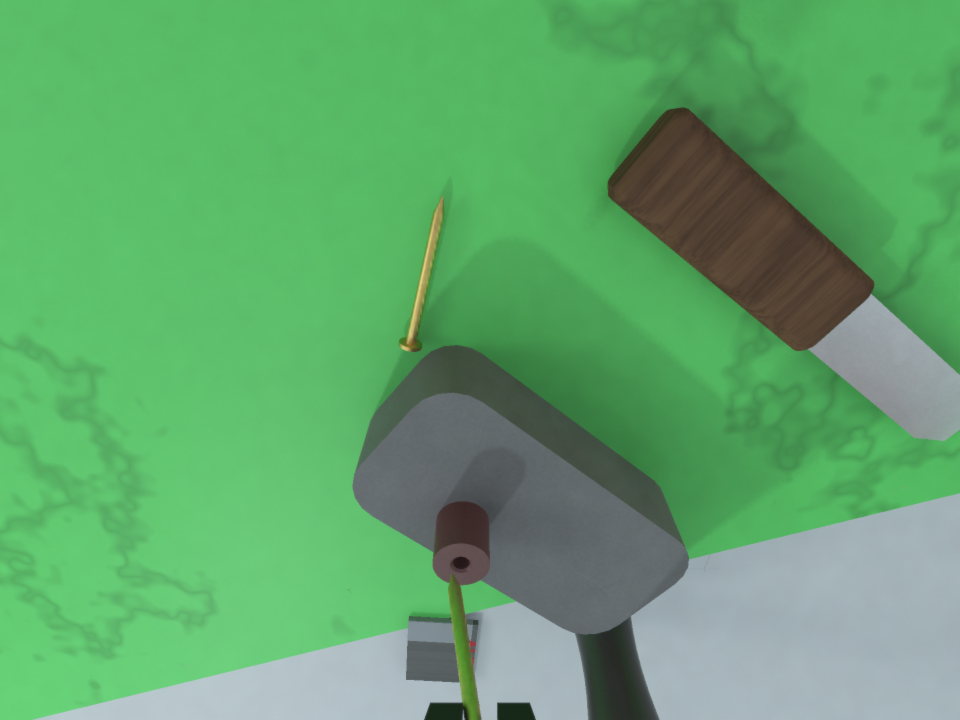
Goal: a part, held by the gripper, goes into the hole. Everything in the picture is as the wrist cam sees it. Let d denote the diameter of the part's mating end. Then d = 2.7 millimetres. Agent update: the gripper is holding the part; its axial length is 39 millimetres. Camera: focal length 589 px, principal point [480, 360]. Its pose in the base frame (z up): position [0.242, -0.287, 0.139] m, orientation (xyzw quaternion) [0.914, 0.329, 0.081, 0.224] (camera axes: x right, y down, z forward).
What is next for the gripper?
Swing the part's back end 8° left and 3° farther from the camera, pivoting on its leading end. Shift the part 1.9 mm right and 9.8 mm farther from the camera. Then push it straight in.
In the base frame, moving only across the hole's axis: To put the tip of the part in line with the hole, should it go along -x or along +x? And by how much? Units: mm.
7.4 mm +x
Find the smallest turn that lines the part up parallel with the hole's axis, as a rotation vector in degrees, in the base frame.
[7, -5, 0]
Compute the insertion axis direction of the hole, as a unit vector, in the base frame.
[0.00, 0.00, -1.00]
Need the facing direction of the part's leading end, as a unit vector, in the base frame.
[-0.09, -0.12, -0.99]
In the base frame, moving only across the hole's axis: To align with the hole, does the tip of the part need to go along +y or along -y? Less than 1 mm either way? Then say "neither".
-y
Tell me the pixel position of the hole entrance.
[461, 564]
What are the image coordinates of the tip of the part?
[452, 574]
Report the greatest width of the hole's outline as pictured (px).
17
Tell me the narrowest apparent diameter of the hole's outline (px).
12
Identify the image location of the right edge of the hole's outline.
[469, 565]
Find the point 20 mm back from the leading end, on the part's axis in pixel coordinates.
[464, 657]
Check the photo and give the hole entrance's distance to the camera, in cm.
14.6 cm
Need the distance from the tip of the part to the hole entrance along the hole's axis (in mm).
11.8
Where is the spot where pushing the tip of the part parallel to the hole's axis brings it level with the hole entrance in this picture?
[454, 533]
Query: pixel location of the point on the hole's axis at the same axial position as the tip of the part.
[459, 606]
